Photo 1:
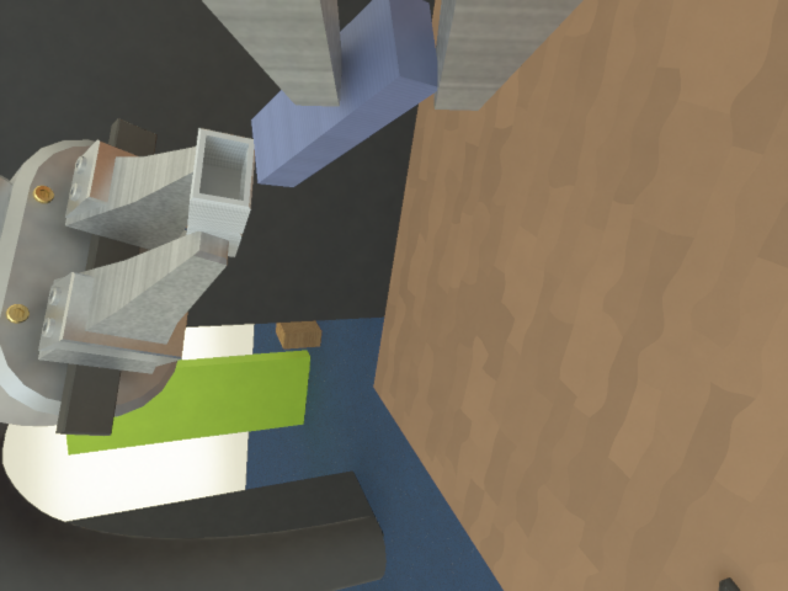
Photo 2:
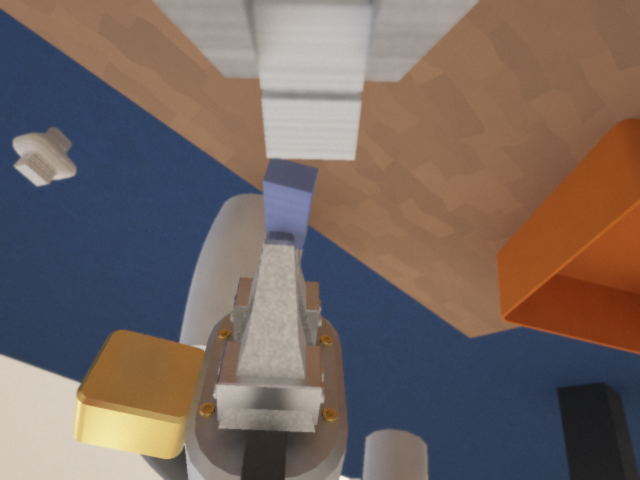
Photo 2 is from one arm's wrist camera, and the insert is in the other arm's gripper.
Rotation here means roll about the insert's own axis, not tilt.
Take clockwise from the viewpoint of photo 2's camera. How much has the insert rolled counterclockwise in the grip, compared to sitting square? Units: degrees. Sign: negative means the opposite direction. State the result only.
-11
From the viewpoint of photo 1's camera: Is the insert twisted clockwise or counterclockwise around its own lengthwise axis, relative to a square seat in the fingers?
counterclockwise
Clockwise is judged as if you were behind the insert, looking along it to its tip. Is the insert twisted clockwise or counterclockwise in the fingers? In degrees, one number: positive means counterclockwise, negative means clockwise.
+11
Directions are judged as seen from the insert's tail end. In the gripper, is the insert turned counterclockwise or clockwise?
counterclockwise
